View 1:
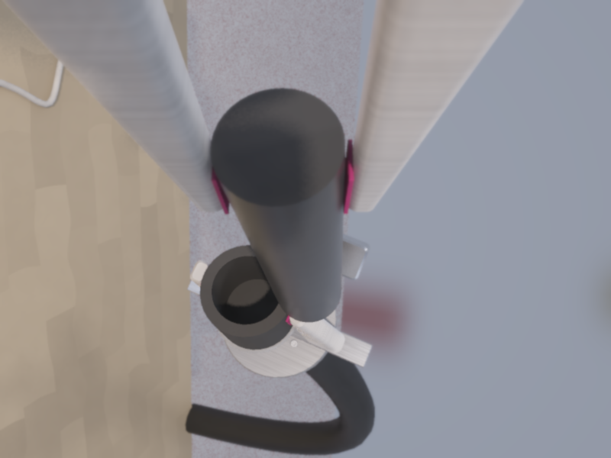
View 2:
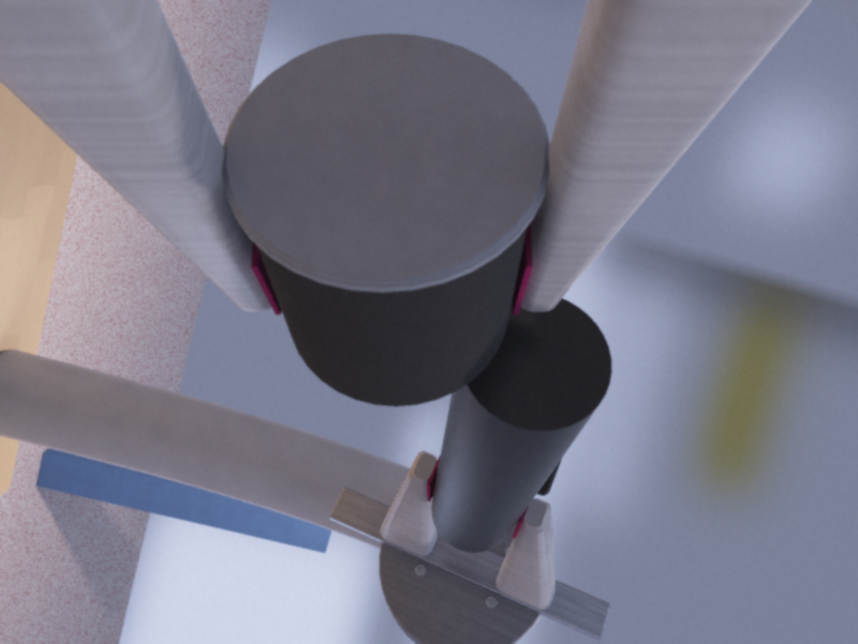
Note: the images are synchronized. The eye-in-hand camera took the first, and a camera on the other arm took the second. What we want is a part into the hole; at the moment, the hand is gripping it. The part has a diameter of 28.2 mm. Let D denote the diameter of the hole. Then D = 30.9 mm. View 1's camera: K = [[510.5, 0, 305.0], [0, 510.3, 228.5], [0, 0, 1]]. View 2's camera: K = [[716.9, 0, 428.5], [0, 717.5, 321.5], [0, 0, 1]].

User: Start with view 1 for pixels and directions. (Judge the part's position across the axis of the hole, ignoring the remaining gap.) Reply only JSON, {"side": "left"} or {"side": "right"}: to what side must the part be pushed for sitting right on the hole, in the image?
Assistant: {"side": "left"}
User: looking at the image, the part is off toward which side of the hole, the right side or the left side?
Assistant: the right side
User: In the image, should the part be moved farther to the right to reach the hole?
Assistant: No
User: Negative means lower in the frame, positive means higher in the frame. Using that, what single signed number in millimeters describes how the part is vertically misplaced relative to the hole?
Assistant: -1.1 mm
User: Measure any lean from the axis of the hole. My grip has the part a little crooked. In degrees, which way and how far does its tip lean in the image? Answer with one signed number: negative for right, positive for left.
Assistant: -2°
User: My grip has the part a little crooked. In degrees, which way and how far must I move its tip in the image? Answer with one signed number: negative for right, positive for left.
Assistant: 2°
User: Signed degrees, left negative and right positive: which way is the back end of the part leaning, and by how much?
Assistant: -2°
